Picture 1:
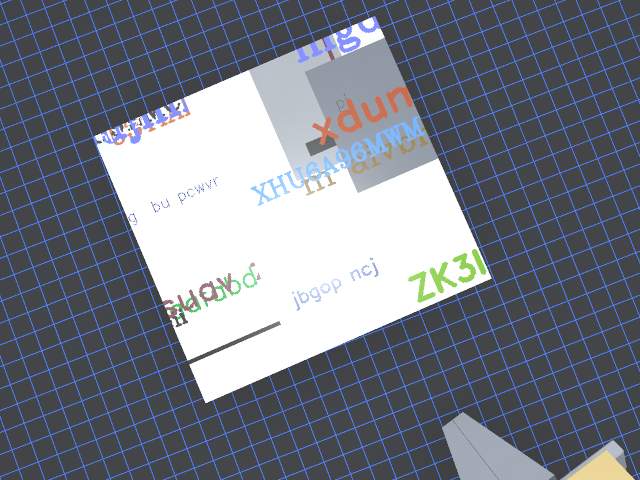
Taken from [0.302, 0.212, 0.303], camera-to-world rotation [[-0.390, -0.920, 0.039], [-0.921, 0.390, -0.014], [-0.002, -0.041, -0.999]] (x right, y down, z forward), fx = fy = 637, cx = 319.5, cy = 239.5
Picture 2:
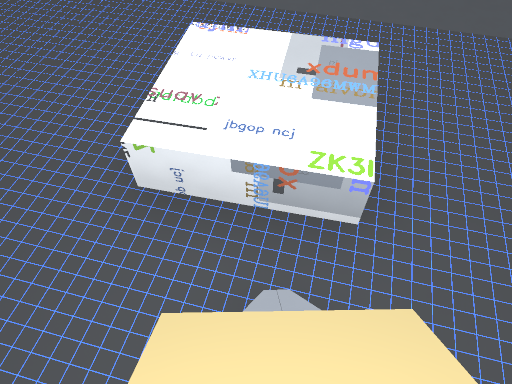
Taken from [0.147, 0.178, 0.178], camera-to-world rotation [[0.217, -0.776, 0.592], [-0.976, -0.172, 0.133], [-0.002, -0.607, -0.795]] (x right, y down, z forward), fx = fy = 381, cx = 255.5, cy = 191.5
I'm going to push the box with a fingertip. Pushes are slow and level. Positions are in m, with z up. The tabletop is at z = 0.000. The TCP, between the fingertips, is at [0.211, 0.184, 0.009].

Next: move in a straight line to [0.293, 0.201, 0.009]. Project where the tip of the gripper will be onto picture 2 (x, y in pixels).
[272, 167]

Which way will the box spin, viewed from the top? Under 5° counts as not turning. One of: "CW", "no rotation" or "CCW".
no rotation
